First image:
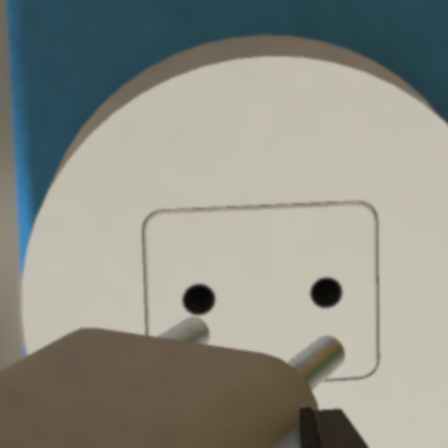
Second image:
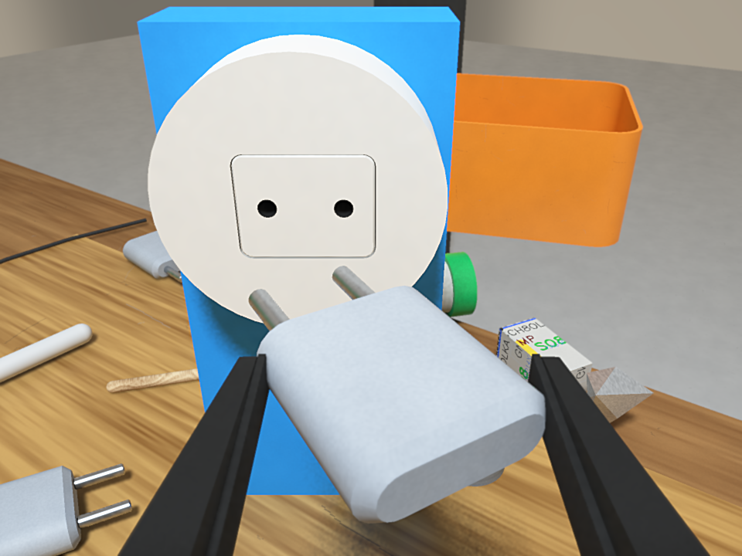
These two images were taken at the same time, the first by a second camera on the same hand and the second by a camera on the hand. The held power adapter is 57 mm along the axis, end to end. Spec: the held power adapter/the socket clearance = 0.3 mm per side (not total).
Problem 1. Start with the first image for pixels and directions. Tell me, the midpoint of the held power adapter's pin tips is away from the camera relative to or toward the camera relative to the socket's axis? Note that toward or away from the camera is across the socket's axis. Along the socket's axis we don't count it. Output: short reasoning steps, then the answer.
The first image: tip at (262, 341), socket at (263, 296)
The second image: tip at (300, 285), socket at (305, 208)
Let g be the gap along the axis, d the offset away from the first image's camera, and s the offset to the right in the first image
s ≈ -0.9 mm
In the first image it looks 5.5 mm out along the axis: 0.33 g + 0.94 d + 0.01 s = 5.5
In the second image it looks 15.9 mm out along the axis: 0.42 g - 0.85 d + 0.33 s = 15.9
Solving: g = 29.5 mm, d = -4.5 mm
=> toward
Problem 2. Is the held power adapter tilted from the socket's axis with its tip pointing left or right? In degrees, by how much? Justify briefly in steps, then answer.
Tip at (262, 341)
30 mm back along its center line: (130, 434)
If it were straight, that would be at (276, 446)
The difference has a component of 144.4 px left
At about 9.63 px/mm, that's 144.4 / 9.63 = 15.0 mm
Its rear end leans asin(15.0 / 30) = 30° that way, so its tip points right
=> right, 30°
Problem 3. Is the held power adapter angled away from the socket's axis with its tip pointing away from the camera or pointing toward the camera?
away
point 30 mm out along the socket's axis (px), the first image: (274, 375)
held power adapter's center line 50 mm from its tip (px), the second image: (436, 433)
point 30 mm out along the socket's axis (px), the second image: (291, 267)
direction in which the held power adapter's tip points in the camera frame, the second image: [-0.50, -0.44, 0.74]
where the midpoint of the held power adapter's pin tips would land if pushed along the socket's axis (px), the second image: (311, 225)
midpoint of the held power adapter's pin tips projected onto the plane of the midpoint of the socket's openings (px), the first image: (252, 267)
